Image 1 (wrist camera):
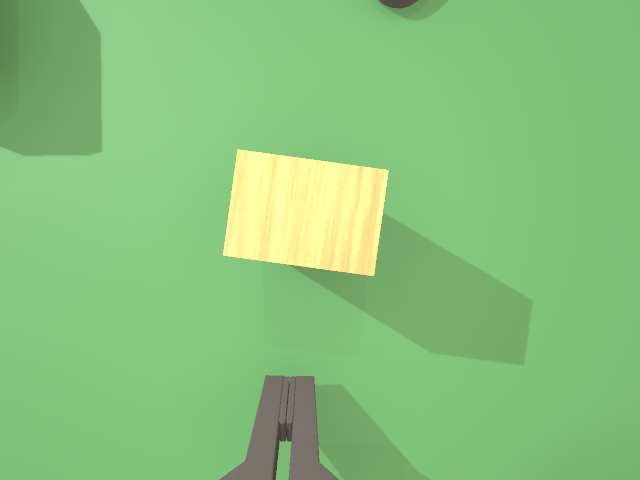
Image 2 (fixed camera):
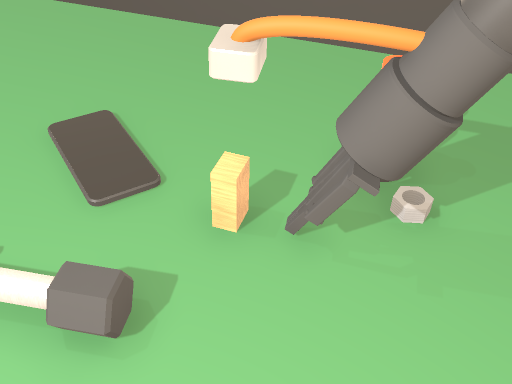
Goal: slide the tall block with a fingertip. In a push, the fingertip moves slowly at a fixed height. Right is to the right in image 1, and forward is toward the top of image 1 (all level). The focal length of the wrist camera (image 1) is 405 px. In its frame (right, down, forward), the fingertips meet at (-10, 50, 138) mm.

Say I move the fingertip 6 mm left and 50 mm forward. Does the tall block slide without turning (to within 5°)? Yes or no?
No
